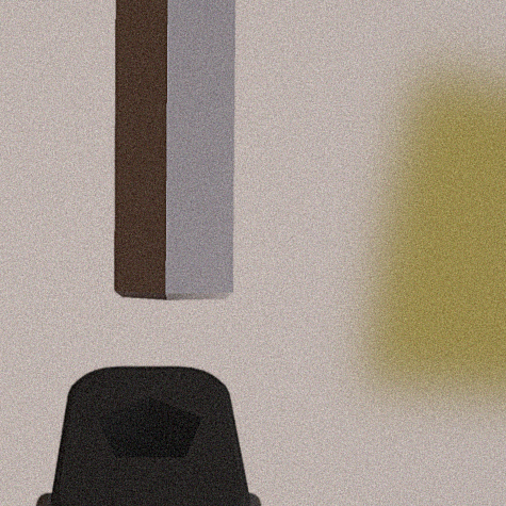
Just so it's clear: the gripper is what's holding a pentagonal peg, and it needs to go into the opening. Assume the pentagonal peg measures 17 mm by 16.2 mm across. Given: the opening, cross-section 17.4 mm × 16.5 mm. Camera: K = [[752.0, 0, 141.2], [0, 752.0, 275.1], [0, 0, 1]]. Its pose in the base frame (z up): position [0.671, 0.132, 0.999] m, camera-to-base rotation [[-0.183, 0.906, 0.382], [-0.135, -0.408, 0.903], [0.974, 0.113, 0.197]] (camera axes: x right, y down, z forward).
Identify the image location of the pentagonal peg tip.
(175, 297)
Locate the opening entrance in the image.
(149, 428)
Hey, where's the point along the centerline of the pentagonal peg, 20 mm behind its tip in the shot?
(176, 158)
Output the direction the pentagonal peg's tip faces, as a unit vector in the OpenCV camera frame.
[-0.01, 1.00, 0.03]
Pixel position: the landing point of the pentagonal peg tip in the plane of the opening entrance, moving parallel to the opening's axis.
(172, 438)
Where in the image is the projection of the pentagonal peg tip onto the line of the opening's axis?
(150, 289)
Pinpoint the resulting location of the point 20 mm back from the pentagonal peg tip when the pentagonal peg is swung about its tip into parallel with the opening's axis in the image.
(178, 163)
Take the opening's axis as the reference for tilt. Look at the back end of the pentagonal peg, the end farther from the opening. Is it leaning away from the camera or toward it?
Away
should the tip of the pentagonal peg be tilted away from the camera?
yes
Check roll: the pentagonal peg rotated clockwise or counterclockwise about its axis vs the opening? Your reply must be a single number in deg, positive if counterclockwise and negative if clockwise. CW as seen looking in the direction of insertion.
+25.0
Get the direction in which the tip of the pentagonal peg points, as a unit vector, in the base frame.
[0.92, -0.38, 0.11]
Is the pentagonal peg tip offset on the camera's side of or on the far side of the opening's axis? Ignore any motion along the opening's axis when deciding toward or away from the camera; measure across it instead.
Camera's side
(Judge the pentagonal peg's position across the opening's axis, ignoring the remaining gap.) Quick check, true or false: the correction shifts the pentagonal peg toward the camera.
False
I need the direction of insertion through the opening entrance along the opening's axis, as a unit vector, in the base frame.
[0.98, 0.00, 0.18]
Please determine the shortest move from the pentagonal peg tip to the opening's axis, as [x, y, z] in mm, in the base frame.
[0.6, 3.1, -3.1]
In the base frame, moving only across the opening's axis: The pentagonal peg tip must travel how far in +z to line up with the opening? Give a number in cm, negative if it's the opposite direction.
-0.31
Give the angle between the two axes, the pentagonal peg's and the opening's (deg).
22.9
